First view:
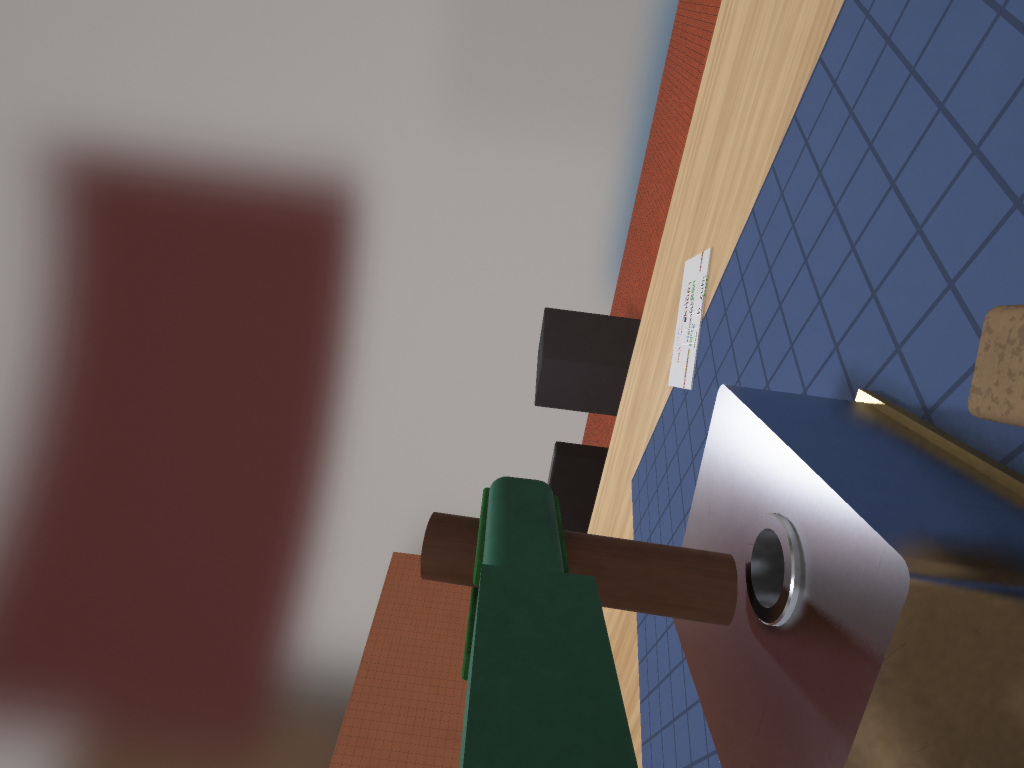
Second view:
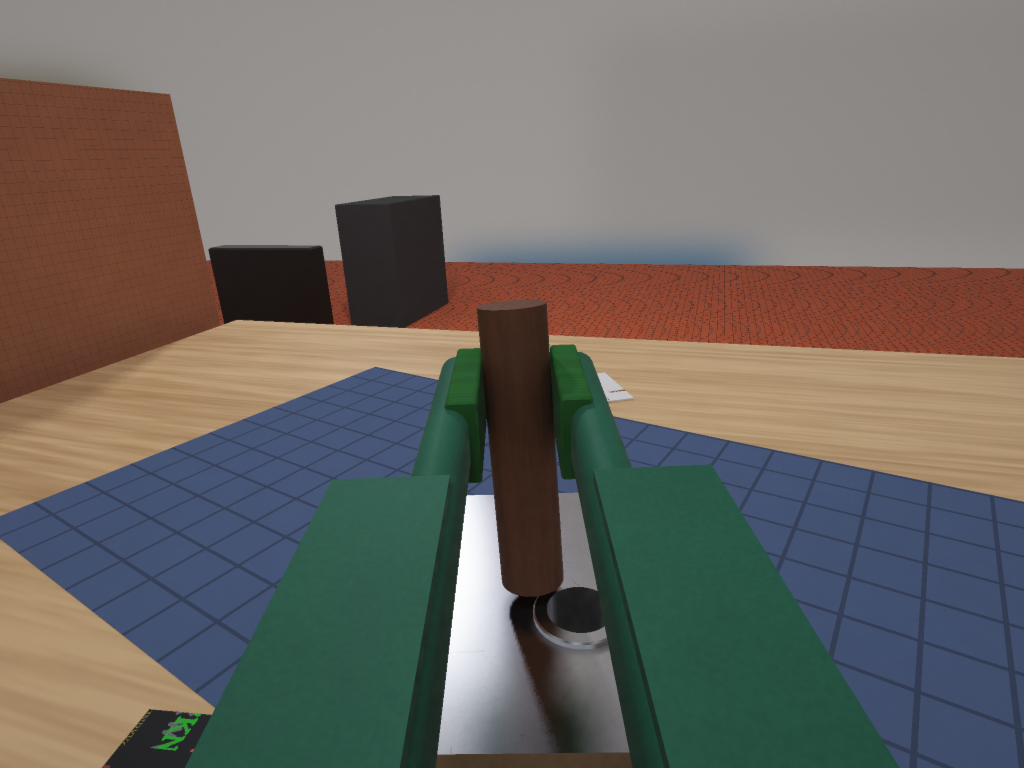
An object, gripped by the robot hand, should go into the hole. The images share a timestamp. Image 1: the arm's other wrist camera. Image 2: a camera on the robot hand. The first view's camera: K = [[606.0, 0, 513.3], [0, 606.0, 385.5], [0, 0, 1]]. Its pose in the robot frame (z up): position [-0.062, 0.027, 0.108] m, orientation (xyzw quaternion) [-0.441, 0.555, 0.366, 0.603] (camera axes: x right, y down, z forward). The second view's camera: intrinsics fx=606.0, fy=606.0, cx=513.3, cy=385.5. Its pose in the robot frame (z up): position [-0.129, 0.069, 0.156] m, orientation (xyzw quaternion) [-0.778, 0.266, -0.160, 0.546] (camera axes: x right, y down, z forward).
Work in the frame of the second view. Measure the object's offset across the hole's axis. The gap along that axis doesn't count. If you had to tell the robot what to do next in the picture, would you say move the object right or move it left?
I'd say move it right.
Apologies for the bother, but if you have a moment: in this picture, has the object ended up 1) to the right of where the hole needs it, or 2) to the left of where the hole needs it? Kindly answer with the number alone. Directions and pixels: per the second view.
2
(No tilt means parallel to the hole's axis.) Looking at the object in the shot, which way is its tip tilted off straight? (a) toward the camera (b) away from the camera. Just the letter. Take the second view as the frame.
a
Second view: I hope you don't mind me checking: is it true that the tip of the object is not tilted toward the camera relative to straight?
No
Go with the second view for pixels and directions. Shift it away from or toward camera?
Toward
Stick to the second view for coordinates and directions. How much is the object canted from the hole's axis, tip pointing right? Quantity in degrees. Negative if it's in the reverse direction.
+2.3
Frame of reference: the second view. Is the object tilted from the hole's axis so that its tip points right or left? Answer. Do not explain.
right
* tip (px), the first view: (727, 589)
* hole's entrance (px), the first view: (766, 567)
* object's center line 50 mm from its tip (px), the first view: (519, 558)
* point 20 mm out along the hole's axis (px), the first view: (676, 556)
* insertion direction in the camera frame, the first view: [0.99, 0.13, 0.00]
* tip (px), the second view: (532, 578)
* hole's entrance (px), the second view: (579, 608)
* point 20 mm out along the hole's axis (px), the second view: (579, 542)
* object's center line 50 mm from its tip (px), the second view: (518, 397)
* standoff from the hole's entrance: 3.6 mm
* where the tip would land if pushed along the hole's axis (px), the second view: (533, 589)
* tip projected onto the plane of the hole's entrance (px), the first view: (742, 591)
